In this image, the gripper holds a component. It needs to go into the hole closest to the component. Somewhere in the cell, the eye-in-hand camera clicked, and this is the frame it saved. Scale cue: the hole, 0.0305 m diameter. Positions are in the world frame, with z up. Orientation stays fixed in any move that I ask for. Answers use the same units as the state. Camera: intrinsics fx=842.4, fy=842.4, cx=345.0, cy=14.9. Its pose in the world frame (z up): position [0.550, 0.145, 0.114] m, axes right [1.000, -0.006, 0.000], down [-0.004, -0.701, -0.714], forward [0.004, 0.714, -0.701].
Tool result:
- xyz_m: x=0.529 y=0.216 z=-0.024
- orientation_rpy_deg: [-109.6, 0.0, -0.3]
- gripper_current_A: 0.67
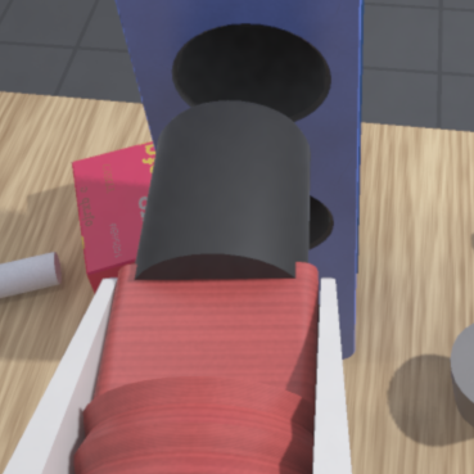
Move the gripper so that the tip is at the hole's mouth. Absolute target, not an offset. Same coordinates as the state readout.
x=0.532 y=0.228 z=-0.017
